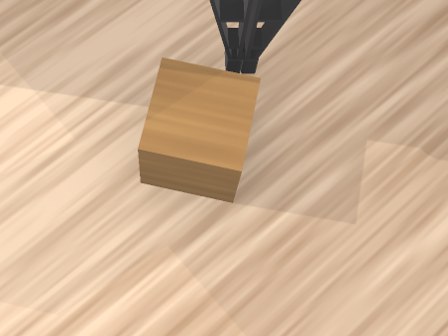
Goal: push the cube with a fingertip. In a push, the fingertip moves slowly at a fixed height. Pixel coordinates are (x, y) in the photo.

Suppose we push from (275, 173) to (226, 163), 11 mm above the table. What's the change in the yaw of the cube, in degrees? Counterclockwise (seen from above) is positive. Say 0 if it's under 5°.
-11
